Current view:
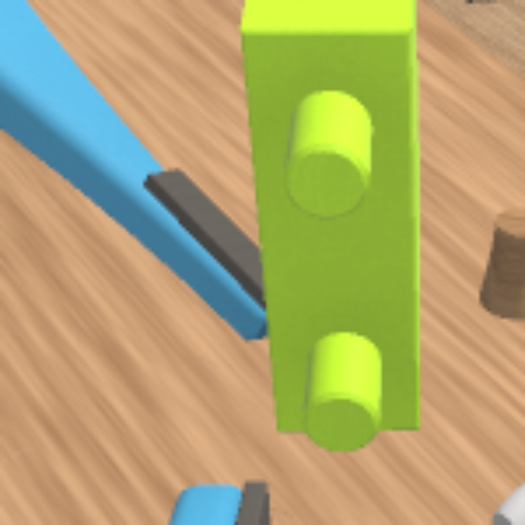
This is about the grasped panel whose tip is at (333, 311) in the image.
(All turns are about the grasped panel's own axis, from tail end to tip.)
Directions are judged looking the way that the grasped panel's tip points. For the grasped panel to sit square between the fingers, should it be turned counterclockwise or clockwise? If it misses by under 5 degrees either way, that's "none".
counterclockwise

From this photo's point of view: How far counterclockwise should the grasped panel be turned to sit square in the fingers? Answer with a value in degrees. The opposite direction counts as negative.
-32

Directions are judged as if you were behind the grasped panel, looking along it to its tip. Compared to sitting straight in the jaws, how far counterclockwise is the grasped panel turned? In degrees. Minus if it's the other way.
-32
